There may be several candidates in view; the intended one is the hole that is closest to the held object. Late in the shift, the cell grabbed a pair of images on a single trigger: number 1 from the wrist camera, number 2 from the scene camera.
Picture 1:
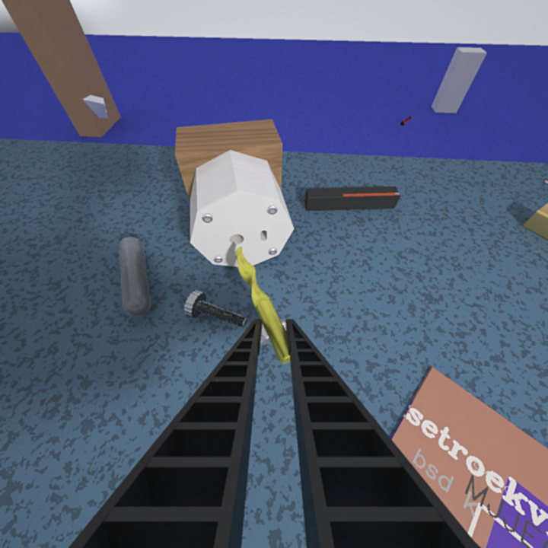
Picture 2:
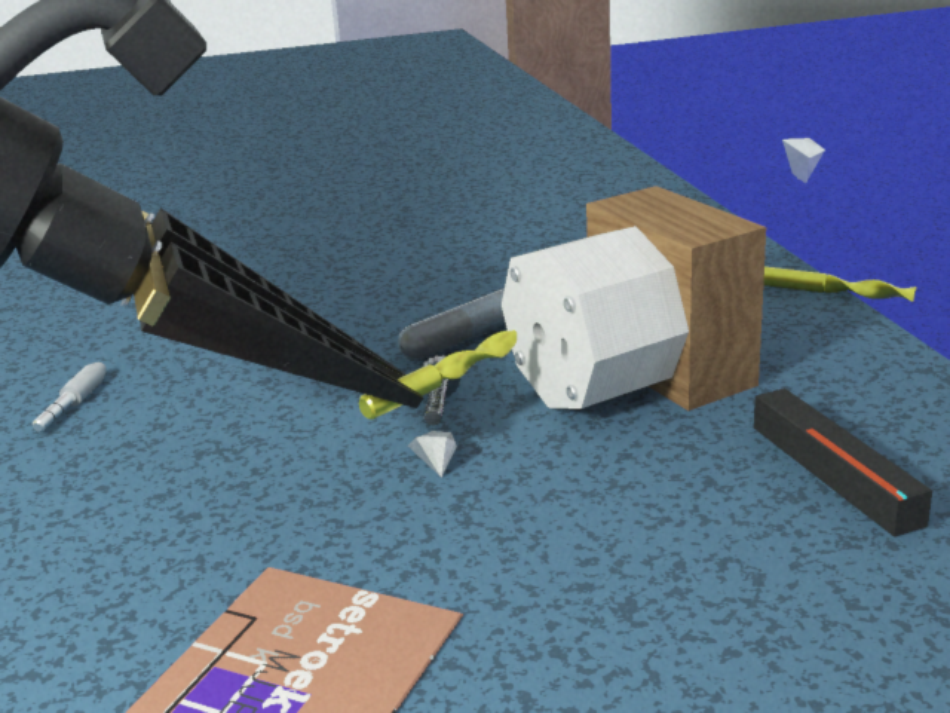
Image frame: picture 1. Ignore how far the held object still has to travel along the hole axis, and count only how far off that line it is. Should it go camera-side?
No.

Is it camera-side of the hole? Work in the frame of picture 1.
Yes.

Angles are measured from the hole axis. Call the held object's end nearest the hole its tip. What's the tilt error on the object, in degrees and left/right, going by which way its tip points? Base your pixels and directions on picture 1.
13° left
